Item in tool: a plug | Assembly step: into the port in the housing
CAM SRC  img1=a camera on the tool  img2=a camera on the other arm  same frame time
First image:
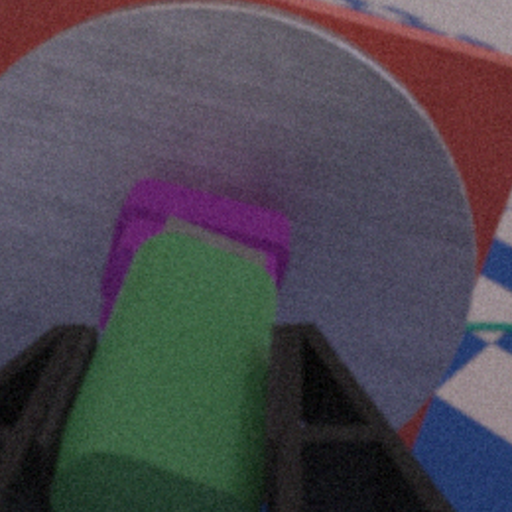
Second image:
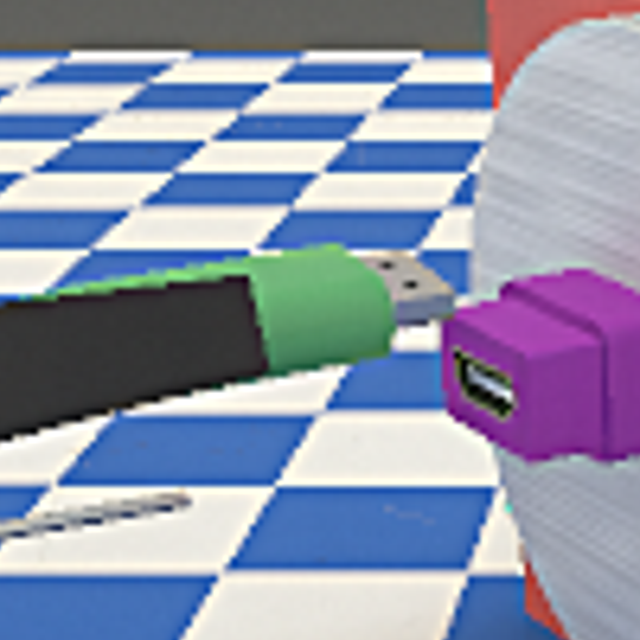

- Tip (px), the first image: (211, 248)
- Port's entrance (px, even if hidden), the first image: (186, 307)
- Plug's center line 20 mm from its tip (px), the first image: (194, 329)
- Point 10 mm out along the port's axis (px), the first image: (176, 346)
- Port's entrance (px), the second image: (483, 385)
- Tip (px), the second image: (431, 287)
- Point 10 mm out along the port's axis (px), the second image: (411, 400)
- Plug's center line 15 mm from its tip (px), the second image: (315, 307)
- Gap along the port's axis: 6.5 mm
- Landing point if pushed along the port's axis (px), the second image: (480, 278)
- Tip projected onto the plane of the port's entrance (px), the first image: (216, 227)
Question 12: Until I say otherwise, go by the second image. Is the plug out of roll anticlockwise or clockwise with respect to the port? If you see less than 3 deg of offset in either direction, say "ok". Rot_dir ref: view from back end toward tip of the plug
Clockwise
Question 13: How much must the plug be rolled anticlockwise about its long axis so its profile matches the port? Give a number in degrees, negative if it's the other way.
8.2
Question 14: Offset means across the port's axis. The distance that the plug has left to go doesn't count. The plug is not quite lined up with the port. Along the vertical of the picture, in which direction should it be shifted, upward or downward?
Downward
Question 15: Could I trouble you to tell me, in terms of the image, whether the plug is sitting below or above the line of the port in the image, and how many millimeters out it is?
Above, 12.6 mm
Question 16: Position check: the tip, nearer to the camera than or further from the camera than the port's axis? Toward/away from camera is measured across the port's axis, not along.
Nearer
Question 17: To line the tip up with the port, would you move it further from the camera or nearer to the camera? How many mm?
Further, 5.3 mm
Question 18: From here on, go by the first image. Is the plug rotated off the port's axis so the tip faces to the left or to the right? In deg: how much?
0.0 deg
